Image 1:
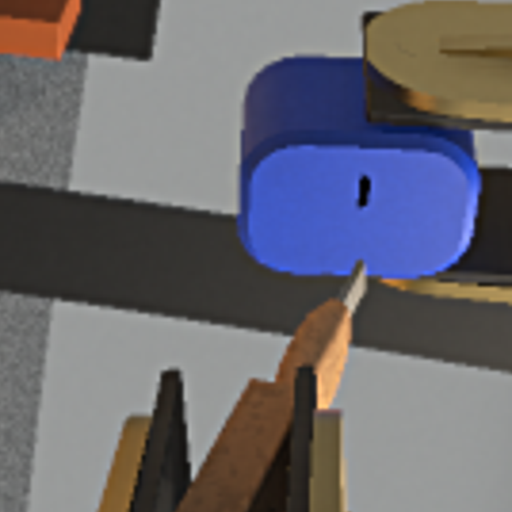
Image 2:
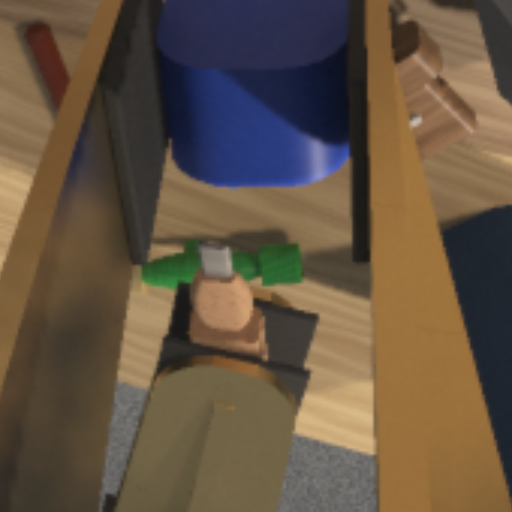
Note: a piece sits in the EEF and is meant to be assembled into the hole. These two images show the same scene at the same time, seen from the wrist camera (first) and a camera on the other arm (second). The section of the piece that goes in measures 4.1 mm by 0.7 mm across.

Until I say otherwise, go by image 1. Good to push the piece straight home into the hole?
No. Tilt the piece's rear end 19 deg right and 4 deg to the far side, pivoting on its tip. Twist it 5 deg clockwise, as seen from its rear end. Move the piece 1 mm right and 5 mm to the far side. Then push it straight in.
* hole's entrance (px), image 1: [364, 191]
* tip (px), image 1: [362, 275]
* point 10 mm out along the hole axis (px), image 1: [367, 250]
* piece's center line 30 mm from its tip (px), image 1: [252, 483]
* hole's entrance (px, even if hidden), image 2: [239, 123]
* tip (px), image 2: [212, 246]
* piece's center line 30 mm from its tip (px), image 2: [229, 342]
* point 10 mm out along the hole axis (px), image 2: [245, 191]
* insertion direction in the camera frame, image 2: [0.00, -0.82, -0.57]
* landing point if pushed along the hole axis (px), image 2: [197, 118]
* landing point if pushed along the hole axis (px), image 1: [357, 154]
